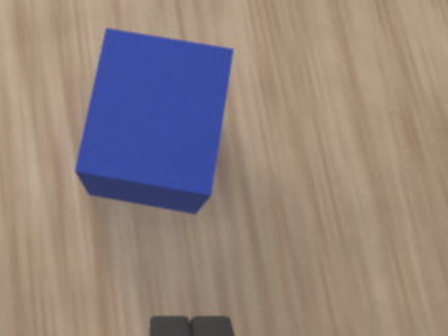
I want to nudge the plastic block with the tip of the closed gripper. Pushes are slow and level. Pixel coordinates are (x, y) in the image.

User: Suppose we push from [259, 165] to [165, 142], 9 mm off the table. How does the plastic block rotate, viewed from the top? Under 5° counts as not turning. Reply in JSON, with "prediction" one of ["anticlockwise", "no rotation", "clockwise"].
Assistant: {"prediction": "no rotation"}
